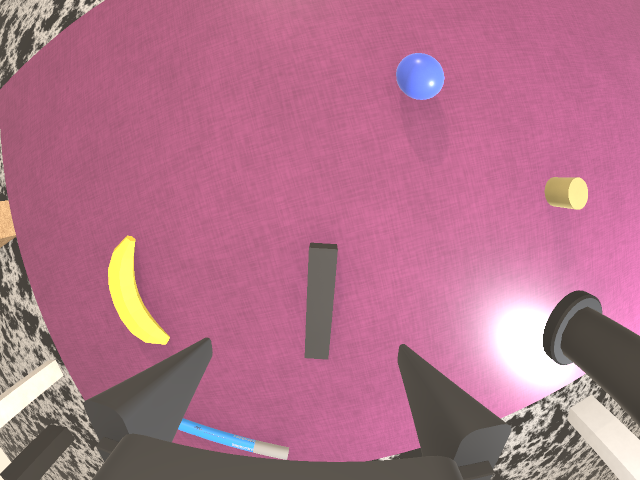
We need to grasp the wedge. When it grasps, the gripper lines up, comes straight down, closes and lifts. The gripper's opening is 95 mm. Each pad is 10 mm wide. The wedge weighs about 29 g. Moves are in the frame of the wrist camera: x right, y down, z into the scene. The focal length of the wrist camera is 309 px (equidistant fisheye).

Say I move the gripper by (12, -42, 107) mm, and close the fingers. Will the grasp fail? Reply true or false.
false
